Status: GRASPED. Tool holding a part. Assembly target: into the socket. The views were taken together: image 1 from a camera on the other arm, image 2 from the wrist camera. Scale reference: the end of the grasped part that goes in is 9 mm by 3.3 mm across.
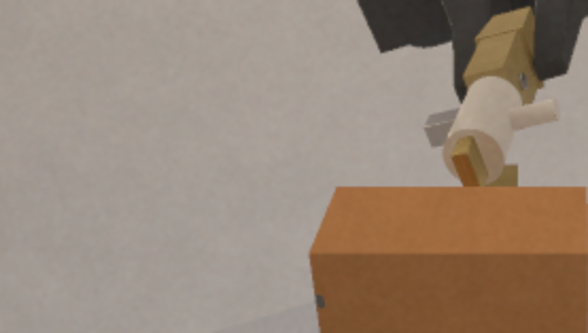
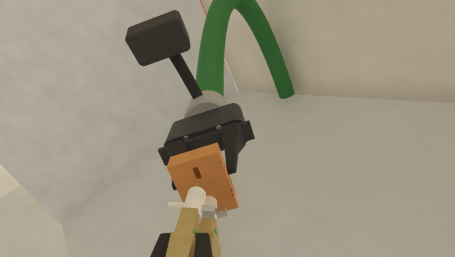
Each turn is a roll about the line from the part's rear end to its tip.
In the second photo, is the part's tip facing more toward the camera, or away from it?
Away
